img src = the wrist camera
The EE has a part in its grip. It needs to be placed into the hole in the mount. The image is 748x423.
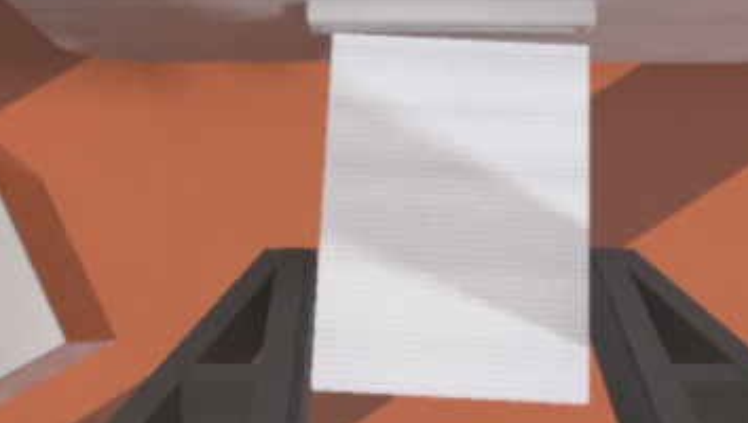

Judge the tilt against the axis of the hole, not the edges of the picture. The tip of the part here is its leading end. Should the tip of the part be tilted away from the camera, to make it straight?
No
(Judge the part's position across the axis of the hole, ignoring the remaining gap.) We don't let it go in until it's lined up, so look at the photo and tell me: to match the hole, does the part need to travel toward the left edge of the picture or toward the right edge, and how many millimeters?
Toward the left edge, 0.9 mm
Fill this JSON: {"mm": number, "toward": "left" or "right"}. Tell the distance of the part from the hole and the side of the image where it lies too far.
{"mm": 0.9, "toward": "right"}
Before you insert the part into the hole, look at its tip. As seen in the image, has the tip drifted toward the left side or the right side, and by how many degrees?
The right side, 3 degrees
